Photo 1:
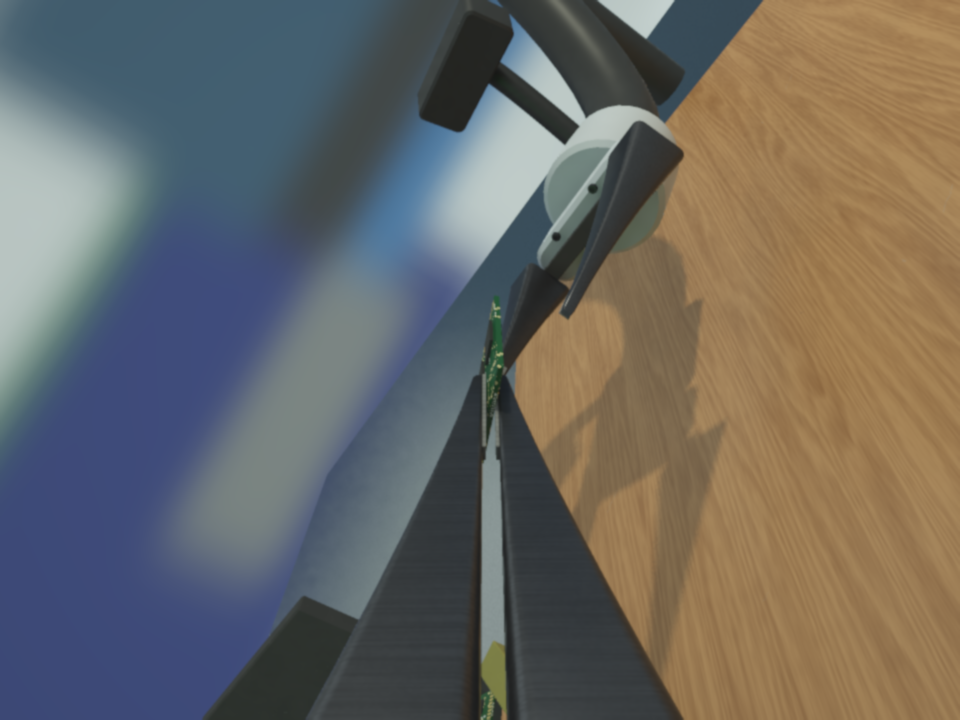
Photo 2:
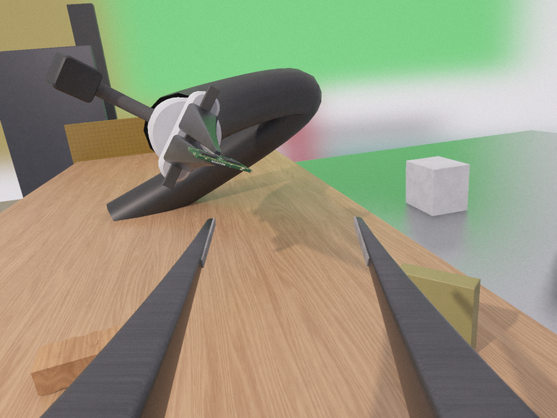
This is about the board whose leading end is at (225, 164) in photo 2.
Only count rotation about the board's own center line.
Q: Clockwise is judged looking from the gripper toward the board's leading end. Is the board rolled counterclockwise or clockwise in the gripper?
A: clockwise
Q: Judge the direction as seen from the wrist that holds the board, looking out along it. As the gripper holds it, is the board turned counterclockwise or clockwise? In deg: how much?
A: clockwise, 10.3 degrees
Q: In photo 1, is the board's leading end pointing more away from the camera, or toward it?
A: away
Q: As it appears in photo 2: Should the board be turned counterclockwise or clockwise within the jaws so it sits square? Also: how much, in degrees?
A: clockwise, 10.3 degrees
